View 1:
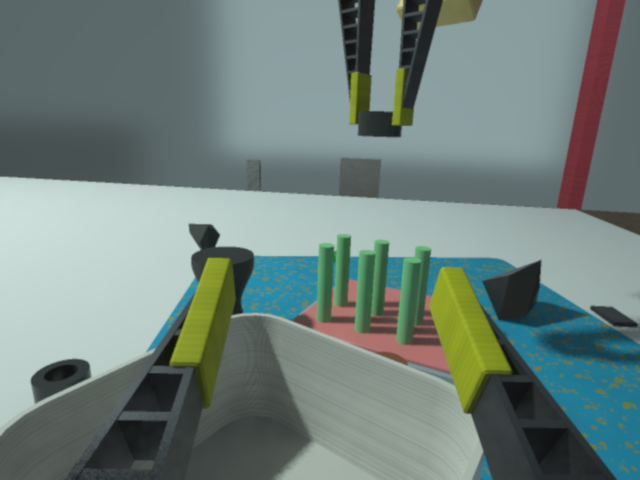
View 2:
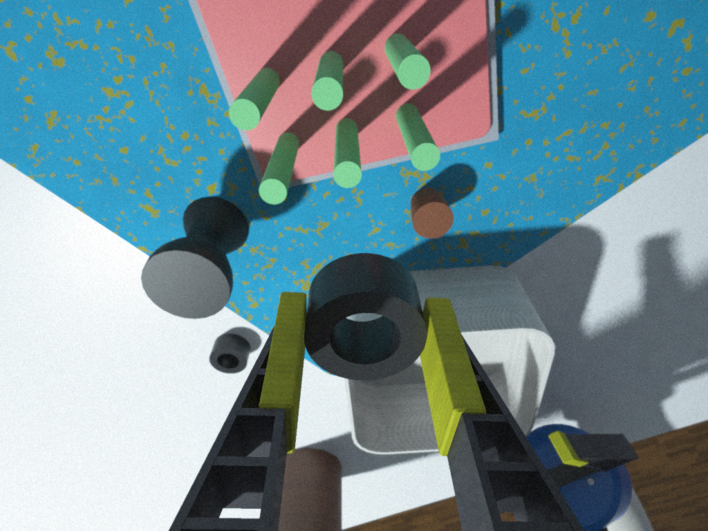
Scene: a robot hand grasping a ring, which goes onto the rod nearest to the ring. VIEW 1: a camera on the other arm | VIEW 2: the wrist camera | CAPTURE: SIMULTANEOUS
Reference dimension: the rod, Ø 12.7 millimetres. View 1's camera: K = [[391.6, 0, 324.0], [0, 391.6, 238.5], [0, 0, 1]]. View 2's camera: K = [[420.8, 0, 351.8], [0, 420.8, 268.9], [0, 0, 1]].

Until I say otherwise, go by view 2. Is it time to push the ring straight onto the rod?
No. Shift the ring 3.7 mm left. Then push it straight on.
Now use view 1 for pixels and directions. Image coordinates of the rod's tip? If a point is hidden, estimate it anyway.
(367, 252)
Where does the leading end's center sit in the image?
(379, 136)
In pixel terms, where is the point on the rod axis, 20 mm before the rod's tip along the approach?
(369, 227)
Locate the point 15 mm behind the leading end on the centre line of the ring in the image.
(380, 114)
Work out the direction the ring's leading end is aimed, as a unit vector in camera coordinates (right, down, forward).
[-0.03, 0.96, 0.27]
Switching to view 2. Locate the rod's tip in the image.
(347, 174)
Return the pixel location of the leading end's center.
(363, 297)
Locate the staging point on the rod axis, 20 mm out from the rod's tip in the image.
(347, 194)
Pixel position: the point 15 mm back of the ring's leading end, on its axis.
(365, 335)
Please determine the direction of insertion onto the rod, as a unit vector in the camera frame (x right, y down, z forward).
[-0.02, -0.58, 0.82]
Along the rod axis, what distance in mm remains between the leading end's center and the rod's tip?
86.9 mm
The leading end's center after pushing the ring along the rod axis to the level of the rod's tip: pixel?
(355, 175)
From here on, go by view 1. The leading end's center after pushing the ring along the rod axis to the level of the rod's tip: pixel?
(371, 253)
